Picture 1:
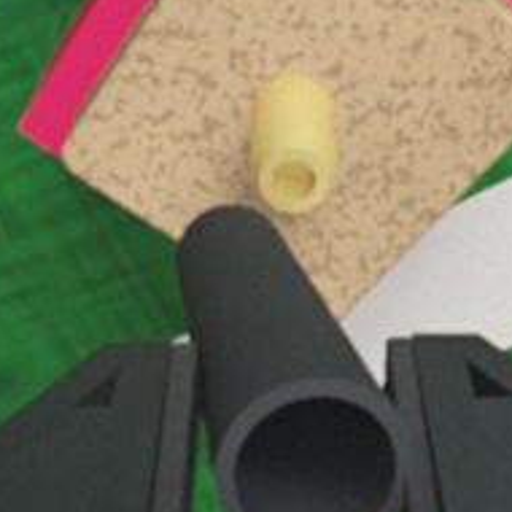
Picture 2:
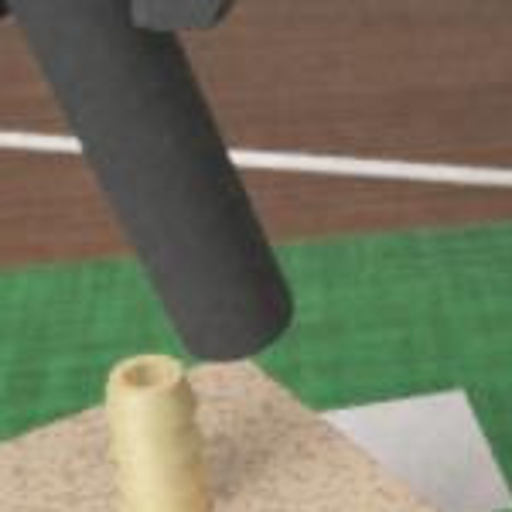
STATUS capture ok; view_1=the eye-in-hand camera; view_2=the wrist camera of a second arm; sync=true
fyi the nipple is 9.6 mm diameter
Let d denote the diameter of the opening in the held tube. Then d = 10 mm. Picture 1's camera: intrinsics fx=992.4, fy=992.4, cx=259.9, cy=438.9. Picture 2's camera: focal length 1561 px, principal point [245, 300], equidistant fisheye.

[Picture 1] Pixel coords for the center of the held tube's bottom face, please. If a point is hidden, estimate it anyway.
[230, 259]
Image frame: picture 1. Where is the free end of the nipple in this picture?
[293, 180]
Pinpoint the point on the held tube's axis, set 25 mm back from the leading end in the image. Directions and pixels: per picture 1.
[257, 326]
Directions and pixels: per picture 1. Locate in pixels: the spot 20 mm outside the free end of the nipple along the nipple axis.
[297, 280]
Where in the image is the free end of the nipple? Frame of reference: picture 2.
[145, 374]
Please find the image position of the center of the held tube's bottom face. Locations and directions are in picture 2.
[237, 321]
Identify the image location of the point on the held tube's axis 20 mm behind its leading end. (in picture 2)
[167, 174]
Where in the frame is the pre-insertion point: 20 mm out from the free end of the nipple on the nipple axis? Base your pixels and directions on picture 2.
[117, 194]
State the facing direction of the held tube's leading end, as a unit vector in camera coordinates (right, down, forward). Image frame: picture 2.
[0.32, 0.69, 0.64]
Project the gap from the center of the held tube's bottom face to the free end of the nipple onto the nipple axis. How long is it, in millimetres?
2.2 mm
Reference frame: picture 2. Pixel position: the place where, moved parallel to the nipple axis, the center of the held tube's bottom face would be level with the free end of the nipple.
[240, 339]
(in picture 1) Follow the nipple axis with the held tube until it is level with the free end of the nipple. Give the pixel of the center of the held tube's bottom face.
[231, 249]
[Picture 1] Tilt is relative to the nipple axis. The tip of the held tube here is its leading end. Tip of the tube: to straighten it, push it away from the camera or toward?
Toward
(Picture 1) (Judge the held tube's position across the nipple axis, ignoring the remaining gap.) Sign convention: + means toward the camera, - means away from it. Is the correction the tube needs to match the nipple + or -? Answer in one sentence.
The correction is +.
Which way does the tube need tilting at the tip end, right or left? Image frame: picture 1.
Right
